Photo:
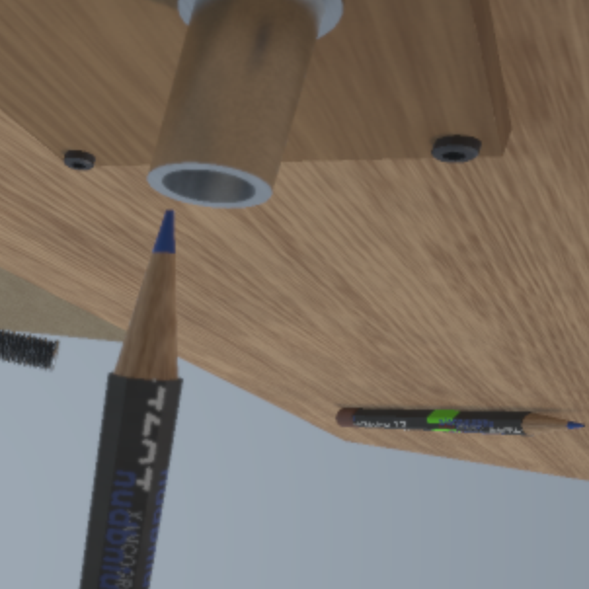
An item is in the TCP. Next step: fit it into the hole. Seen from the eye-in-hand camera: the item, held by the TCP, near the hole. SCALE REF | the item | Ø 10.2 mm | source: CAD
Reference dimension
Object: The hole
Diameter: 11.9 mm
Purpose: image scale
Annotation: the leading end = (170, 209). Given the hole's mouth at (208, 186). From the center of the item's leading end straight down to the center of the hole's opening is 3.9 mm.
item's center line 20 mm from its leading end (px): (147, 363)
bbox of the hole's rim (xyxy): [161, 169, 255, 203]
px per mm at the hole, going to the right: 8.0
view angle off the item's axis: 86 degrees
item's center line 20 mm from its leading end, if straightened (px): (128, 359)
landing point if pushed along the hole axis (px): (178, 179)

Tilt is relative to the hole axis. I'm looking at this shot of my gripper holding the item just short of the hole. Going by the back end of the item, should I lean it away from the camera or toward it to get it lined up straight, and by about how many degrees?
Toward the camera, 14°

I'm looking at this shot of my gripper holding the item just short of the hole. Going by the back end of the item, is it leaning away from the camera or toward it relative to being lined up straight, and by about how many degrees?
Away from the camera, 14°
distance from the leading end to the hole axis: 4.0 mm
